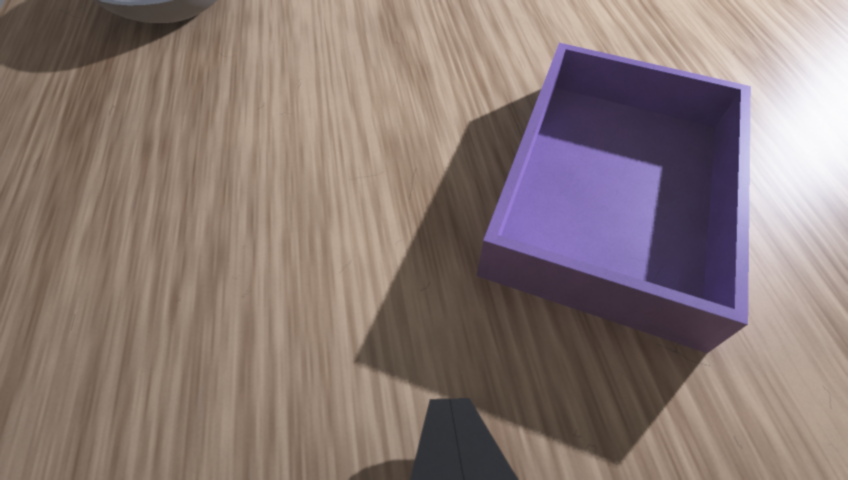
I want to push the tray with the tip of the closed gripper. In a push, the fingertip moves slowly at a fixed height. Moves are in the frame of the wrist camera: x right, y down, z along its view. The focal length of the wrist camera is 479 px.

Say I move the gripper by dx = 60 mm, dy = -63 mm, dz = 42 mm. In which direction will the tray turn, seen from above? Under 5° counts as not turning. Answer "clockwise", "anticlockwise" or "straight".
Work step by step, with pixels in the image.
The push goes from [449, 407] to [594, 213].
In the image, it goes mostly up.
The center of mass is at [618, 181].
The push's line passes through the center of mass.
Pushing up, through the center of mass, slides it with almost no turn.
Answer: straight
